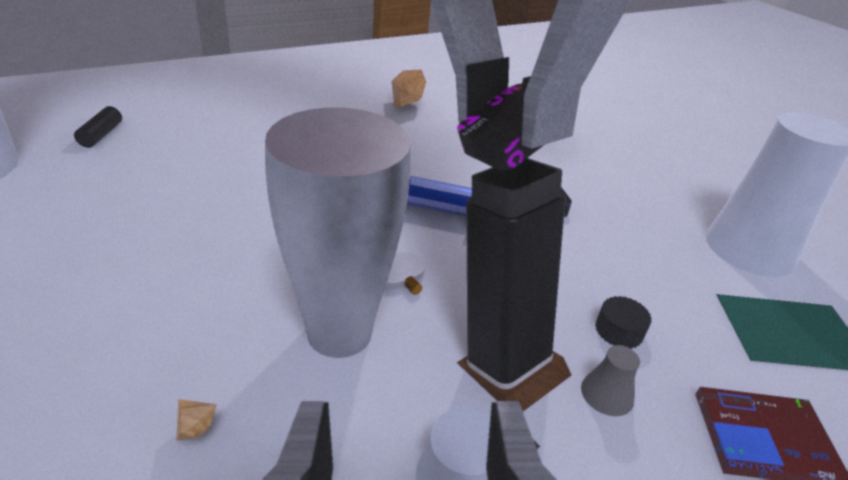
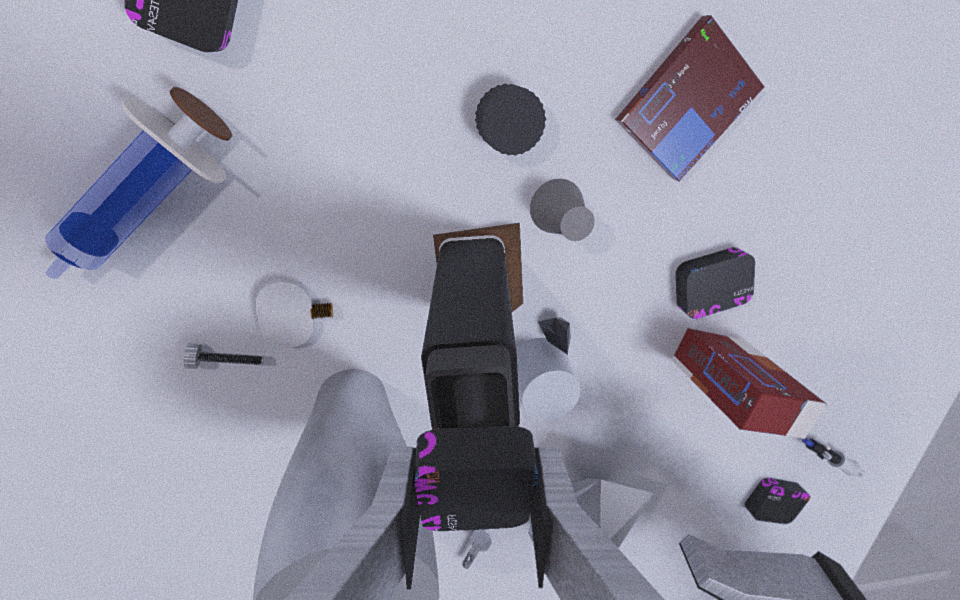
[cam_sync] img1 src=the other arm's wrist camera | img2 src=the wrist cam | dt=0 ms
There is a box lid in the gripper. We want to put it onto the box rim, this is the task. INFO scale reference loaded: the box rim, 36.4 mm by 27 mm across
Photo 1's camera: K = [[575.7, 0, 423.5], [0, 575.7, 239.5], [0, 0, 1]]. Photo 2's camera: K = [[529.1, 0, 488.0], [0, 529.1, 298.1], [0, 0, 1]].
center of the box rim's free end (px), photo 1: (517, 173)
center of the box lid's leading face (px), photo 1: (515, 136)
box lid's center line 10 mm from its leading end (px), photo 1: (511, 117)
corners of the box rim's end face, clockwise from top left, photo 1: (467, 176), (521, 155), (566, 170), (511, 193)
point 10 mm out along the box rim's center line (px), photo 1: (517, 152)
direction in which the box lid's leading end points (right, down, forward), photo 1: [0.29, 0.70, 0.65]
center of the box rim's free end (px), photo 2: (472, 415)
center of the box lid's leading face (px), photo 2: (474, 462)
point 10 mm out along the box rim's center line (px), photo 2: (471, 436)
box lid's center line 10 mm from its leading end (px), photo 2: (475, 495)
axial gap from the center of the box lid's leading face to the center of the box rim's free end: 18.3 mm
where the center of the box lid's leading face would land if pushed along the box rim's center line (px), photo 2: (474, 421)
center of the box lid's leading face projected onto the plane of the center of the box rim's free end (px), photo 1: (514, 175)
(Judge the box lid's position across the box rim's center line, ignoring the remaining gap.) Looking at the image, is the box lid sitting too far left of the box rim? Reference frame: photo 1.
Yes
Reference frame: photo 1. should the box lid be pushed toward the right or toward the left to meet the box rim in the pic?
toward the right
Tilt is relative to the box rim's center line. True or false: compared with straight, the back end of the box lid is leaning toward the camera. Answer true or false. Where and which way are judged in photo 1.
true
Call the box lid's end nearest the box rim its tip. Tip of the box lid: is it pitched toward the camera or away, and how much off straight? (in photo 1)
Away, 16°
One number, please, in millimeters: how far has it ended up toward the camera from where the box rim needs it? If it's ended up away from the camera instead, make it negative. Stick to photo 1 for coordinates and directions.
+2.4 mm
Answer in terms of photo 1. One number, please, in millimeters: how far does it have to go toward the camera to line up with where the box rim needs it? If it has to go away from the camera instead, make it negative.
-2.4 mm
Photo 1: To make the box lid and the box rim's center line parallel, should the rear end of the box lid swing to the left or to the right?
right
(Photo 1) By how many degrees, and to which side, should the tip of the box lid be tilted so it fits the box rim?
12° to the left
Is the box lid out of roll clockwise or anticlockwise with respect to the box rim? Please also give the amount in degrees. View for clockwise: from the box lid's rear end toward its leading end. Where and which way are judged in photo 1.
5° clockwise
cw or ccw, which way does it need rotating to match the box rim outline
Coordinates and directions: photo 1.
ccw
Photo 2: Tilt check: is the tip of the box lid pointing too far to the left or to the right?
left
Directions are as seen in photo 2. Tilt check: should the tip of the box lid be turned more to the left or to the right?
right
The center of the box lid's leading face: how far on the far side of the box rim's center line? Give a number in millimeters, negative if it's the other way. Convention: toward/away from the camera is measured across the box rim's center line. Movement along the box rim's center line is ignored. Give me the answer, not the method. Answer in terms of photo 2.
2.5
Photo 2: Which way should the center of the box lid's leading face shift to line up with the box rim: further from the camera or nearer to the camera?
nearer
